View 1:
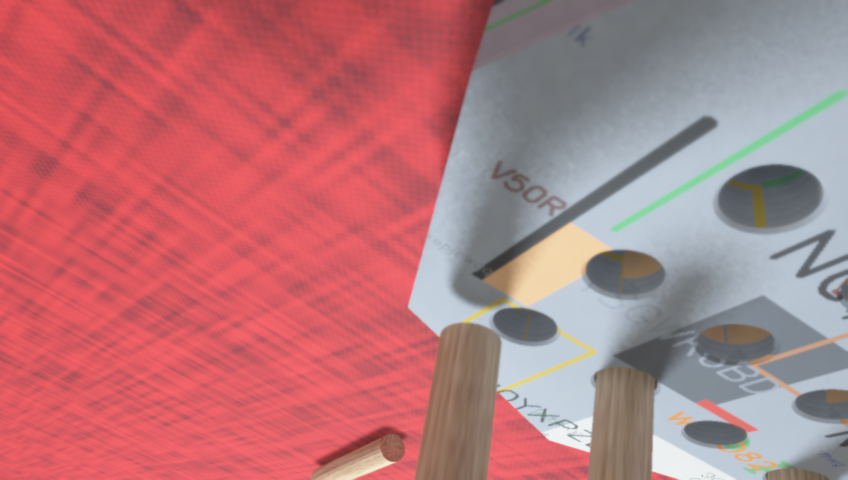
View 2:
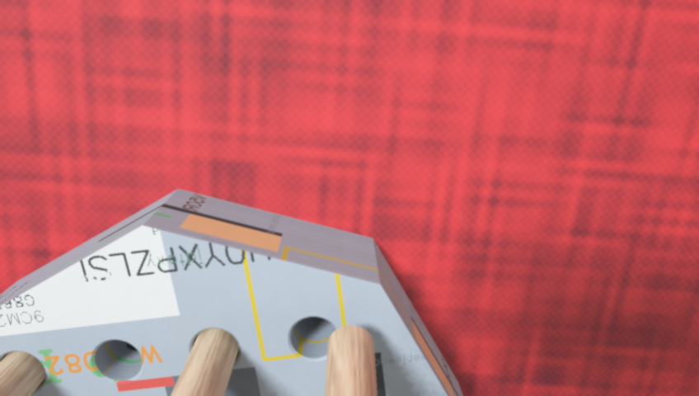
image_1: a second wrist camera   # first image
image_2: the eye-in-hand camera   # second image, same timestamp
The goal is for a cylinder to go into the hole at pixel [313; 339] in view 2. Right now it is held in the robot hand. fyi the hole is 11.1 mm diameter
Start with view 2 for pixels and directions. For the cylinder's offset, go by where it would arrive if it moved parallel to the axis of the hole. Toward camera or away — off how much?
2.8 mm toward the camera.
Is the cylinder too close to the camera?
Yes.
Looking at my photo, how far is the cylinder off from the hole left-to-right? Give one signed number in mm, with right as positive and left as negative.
+8.4 mm
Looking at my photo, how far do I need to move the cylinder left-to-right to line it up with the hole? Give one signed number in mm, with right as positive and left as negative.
-8.4 mm
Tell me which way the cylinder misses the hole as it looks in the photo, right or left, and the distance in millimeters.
Right, 8.4 millimeters
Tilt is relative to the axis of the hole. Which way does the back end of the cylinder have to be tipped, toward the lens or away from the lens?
Toward the lens
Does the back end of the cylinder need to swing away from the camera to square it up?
No
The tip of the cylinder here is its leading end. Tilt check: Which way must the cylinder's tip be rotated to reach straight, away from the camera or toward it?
The tip must be rotated 5° away from the camera.
